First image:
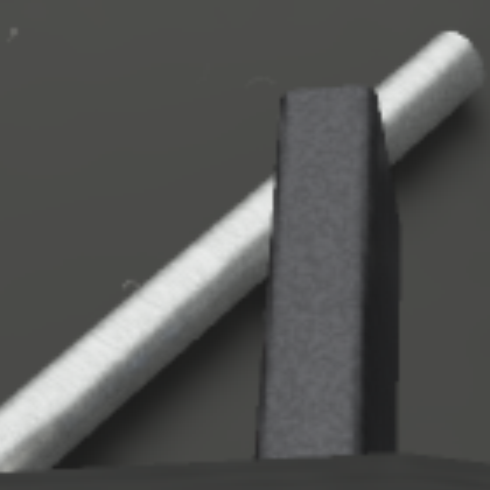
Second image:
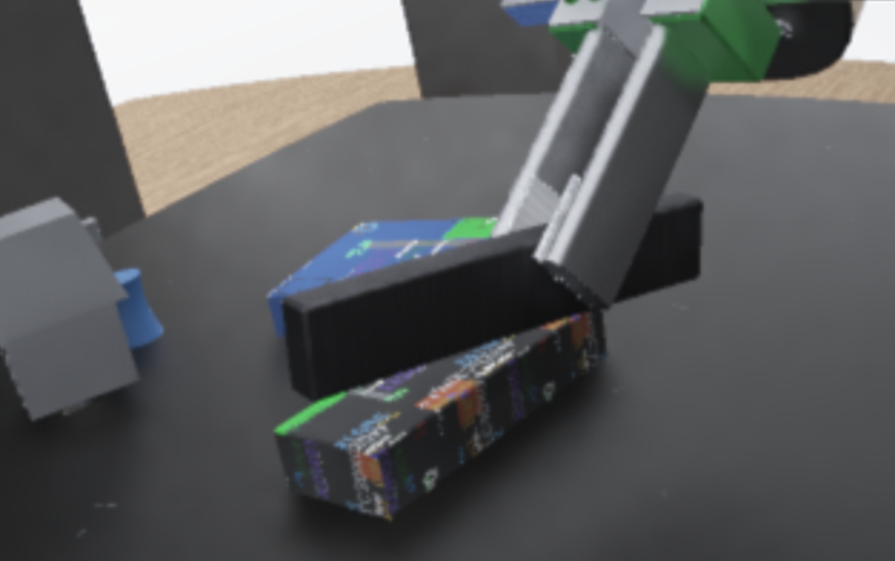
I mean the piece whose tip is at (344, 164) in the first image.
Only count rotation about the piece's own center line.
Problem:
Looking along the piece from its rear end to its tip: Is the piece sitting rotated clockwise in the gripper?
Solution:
no
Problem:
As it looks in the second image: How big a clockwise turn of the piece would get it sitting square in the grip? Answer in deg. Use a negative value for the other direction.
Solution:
-11
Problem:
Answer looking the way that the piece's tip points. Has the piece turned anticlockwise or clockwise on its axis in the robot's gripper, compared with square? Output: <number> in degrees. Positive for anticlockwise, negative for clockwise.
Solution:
11
